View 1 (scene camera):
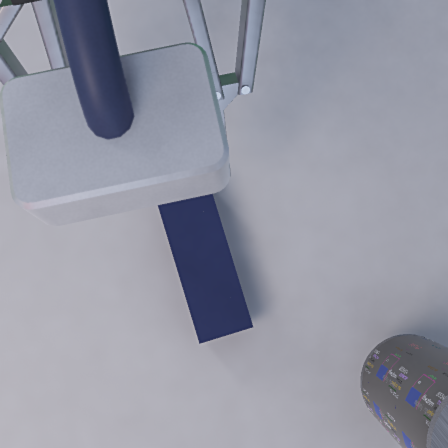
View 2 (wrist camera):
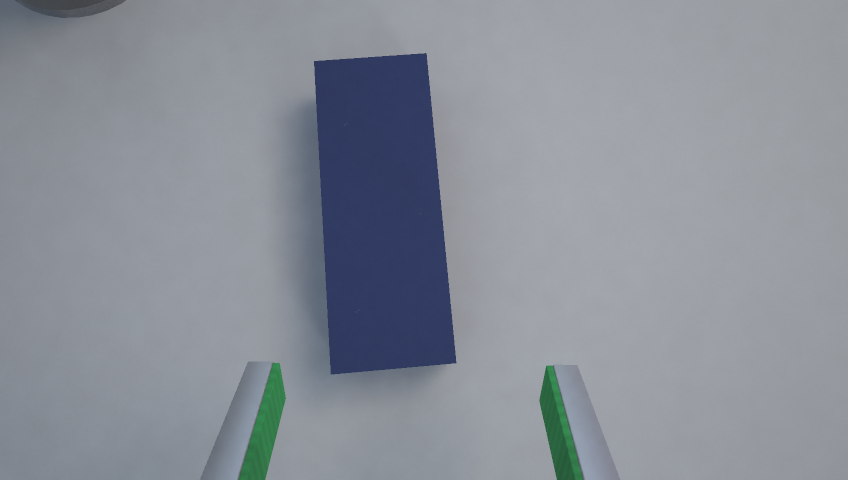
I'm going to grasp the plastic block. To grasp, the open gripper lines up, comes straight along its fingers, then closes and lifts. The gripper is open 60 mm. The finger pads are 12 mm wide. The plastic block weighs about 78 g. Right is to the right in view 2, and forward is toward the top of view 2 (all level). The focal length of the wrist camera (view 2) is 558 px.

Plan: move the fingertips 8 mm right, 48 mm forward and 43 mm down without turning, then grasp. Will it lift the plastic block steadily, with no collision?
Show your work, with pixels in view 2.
Open fingertips: [346, 220] and [530, 223]
Their height above the table: 14 mm
Way in: a finger hits the plastic block at [333, 271].
Answer: No

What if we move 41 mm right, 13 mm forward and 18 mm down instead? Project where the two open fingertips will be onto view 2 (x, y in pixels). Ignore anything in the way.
[454, 327] and [676, 330]

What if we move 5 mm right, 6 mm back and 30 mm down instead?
[324, 398] and [537, 400]

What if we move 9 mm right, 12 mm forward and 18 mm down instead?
[334, 331] and [558, 333]
